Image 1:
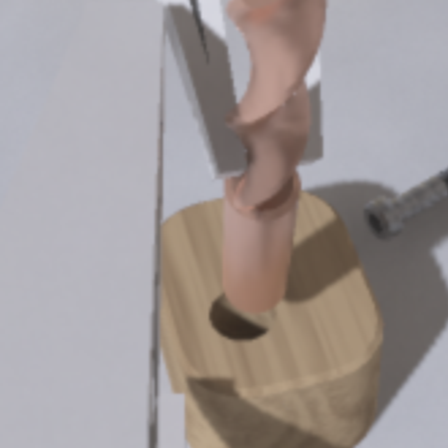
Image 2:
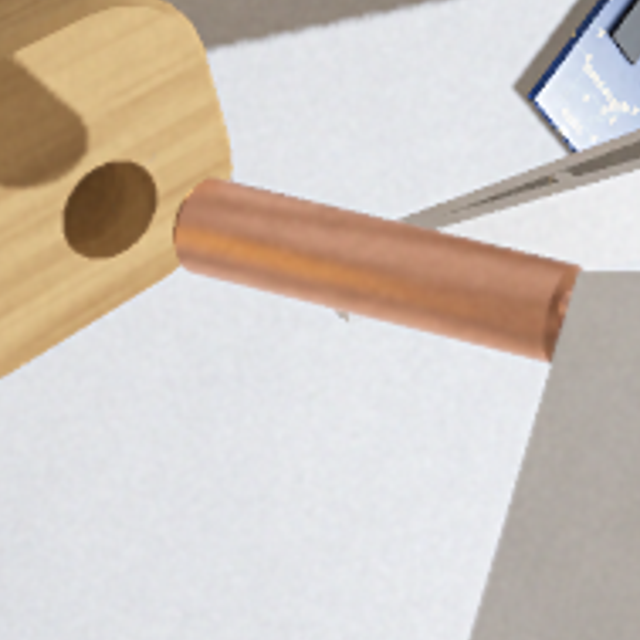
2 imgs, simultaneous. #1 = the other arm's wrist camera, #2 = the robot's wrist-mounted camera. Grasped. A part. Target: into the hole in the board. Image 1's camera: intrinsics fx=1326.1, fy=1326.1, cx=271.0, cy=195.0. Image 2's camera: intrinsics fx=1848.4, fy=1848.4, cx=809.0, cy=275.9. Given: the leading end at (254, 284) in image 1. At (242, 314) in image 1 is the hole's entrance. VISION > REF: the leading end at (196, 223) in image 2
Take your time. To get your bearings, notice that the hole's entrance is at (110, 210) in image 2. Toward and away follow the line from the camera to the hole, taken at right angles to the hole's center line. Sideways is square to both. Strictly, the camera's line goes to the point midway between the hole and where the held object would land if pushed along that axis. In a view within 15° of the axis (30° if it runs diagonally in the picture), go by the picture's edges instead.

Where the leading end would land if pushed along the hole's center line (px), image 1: (256, 326)
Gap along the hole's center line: 10 mm
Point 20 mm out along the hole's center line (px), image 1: (239, 229)
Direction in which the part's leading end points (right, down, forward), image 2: [-0.95, -0.22, 0.23]
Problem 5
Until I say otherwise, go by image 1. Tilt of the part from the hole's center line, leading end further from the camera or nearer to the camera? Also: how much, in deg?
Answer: Further, 21°
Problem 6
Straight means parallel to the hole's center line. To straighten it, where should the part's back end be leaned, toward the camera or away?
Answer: It should be leaned away from the camera.
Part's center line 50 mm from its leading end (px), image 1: (265, 146)
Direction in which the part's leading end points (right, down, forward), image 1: [-0.04, 0.38, 0.92]
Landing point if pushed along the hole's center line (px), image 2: (132, 184)
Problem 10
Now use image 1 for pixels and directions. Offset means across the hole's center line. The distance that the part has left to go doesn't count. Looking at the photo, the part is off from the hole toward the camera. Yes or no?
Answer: Yes
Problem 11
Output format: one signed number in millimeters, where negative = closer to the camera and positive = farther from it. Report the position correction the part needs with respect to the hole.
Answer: 3
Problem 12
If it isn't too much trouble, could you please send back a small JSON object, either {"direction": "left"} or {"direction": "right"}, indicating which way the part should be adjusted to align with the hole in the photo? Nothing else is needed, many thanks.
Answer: {"direction": "left"}
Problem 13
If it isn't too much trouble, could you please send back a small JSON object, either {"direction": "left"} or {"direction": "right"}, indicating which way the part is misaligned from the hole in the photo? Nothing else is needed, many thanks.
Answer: {"direction": "right"}
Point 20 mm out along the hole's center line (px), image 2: (238, 290)
